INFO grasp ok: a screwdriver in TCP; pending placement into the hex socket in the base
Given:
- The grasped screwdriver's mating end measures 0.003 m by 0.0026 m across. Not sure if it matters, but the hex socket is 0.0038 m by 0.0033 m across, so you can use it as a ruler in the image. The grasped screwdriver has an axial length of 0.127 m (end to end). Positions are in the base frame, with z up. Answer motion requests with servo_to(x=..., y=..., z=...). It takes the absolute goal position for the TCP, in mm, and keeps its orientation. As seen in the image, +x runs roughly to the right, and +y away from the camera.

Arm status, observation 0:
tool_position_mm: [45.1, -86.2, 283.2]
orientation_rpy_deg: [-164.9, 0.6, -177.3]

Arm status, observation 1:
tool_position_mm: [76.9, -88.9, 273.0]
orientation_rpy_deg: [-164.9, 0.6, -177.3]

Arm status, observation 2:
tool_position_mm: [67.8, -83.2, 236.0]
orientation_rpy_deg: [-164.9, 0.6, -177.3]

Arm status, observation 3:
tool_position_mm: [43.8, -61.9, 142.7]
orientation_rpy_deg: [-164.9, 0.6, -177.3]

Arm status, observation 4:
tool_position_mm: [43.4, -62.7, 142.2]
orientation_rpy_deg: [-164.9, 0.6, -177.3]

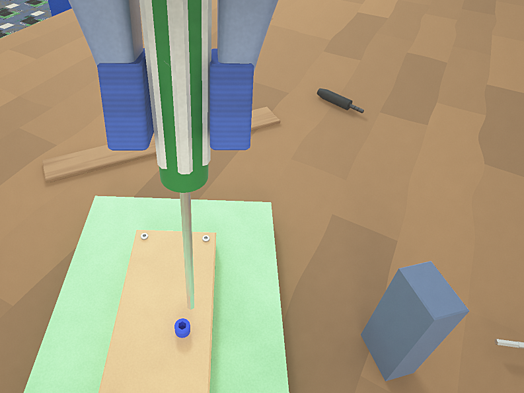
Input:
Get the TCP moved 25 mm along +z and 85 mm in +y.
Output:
servo_to(x=43.4, y=22.3, z=167.2)
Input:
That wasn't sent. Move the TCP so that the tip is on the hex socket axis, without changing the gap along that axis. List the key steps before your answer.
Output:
Now at [43.4, -62.7, 142.2]
Move by [-5.1, 6.4, 0.0]
x: 43.4 - 5.1 = 38.3
y: -62.7 + 6.4 = -56.3
z: 142.2 + 0.0 = 142.2
Final answer: servo_to(x=38.3, y=-56.3, z=142.2)
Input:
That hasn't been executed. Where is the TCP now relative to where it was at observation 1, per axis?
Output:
[-33.5, 26.2, -130.8]
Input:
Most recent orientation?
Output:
[-164.9, 0.6, -177.3]
